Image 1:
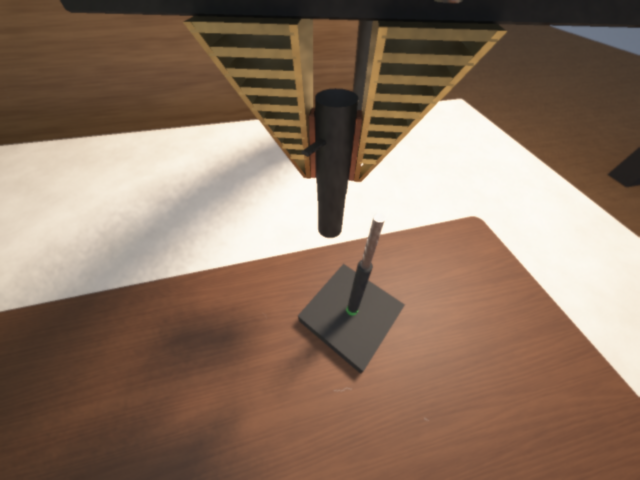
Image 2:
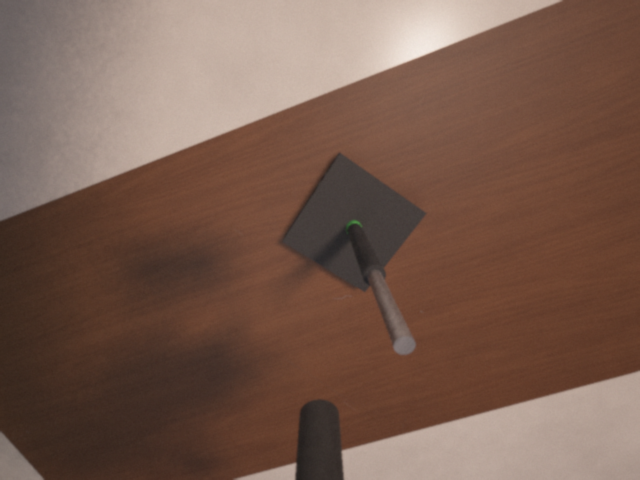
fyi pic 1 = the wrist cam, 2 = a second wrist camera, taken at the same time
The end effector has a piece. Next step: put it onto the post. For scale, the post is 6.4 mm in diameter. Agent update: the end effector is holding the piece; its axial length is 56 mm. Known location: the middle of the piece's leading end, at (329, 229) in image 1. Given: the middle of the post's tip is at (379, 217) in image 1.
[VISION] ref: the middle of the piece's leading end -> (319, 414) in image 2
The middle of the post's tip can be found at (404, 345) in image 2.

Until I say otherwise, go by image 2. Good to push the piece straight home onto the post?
Not yet. Move the piece 27.7 mm right and 11.8 mm to the near side. Then push it straight on.
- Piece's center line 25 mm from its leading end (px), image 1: (332, 186)
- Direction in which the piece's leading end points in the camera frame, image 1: [0.00, 0.60, 0.80]
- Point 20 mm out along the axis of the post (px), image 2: (428, 402)
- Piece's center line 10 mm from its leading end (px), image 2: (319, 448)
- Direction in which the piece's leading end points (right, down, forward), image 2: [0.00, -0.30, 0.95]
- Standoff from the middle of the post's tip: 7.8 mm
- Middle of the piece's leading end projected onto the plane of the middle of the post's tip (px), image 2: (319, 392)
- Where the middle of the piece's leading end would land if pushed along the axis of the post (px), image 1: (329, 239)
